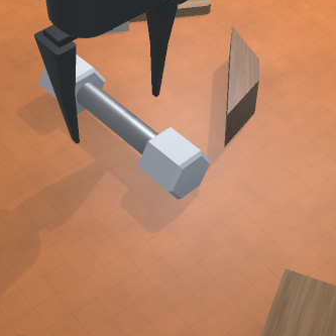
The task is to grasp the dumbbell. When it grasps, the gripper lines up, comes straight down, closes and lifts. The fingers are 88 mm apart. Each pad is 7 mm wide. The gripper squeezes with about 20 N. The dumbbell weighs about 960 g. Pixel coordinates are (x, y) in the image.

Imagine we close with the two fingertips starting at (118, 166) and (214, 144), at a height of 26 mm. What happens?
It slips out of the fingers as they lift.
